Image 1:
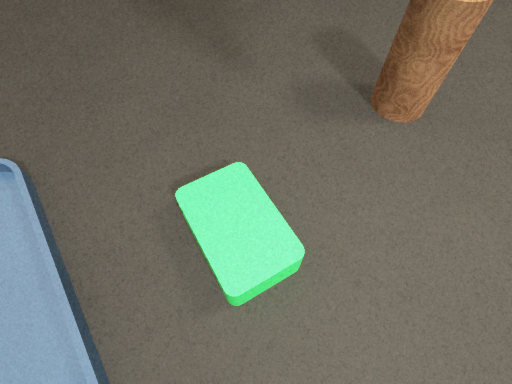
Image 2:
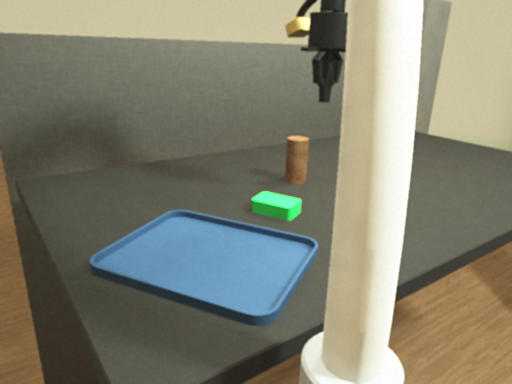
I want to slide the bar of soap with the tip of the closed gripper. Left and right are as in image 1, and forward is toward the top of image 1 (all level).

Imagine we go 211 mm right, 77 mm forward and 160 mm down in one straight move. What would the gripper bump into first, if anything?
Nothing
